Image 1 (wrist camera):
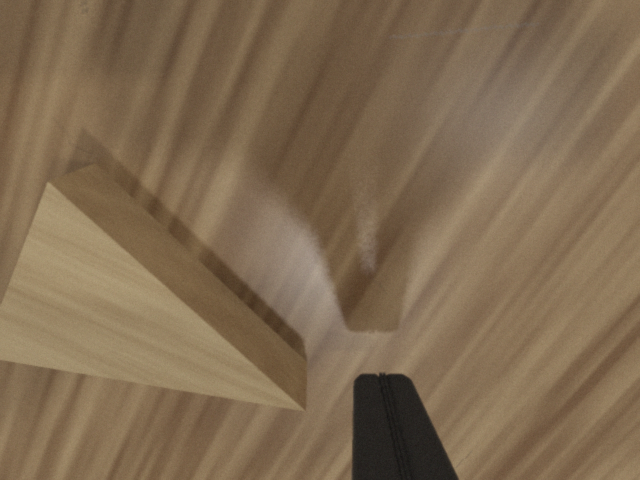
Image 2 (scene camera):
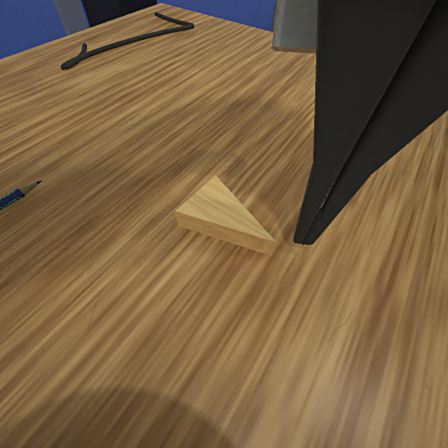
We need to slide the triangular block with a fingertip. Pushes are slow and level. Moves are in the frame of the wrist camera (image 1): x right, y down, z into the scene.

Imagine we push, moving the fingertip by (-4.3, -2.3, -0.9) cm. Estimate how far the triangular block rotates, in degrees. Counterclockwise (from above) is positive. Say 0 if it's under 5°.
0
